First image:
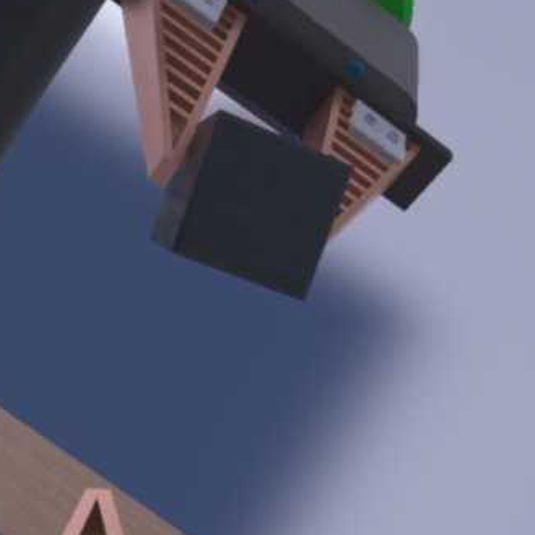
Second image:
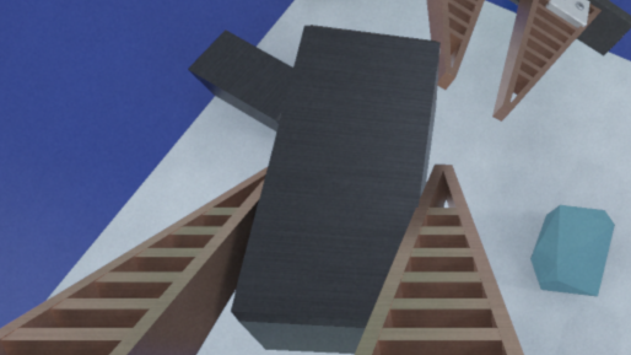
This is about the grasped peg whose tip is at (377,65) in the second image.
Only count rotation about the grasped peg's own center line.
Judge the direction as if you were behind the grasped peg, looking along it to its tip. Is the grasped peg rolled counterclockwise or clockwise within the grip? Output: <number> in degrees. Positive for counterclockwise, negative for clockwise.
-12
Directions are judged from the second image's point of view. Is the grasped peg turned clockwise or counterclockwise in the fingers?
clockwise
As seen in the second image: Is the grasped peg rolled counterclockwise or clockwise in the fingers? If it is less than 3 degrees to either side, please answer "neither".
clockwise
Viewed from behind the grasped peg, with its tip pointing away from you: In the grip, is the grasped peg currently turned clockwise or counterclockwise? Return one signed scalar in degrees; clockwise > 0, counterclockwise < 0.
12
